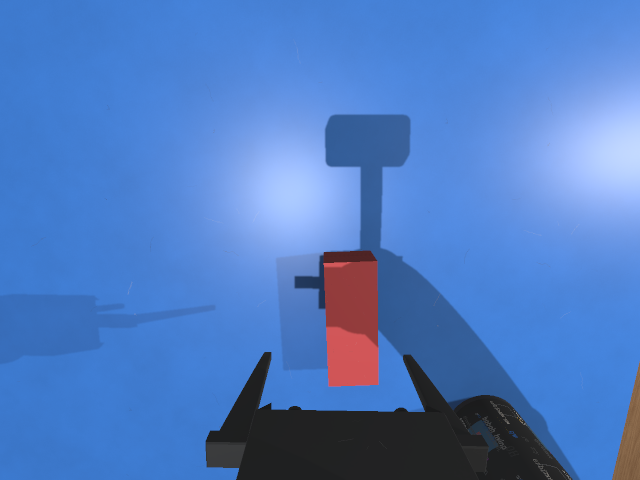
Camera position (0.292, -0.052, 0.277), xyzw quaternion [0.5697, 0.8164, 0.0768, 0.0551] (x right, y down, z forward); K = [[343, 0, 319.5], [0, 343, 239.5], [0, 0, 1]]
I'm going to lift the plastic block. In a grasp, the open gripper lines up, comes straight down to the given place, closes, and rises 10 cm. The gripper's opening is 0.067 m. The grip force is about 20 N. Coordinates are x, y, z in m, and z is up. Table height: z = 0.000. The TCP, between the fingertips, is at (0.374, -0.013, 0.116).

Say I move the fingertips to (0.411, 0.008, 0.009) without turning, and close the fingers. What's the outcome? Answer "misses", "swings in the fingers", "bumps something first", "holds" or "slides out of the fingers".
holds

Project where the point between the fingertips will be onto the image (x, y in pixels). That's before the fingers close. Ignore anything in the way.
(338, 335)

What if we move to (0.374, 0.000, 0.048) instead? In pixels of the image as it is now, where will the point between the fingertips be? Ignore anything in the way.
(349, 311)

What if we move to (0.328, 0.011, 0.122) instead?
(420, 294)
